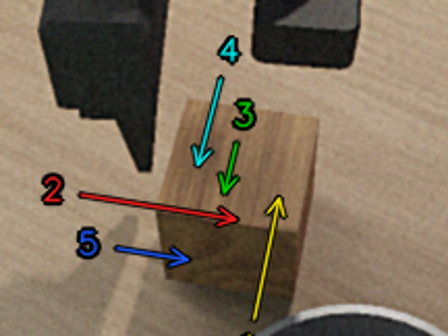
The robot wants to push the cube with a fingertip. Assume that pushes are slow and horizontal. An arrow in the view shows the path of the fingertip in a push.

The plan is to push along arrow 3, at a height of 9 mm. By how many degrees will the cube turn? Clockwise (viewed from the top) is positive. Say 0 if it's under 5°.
-12
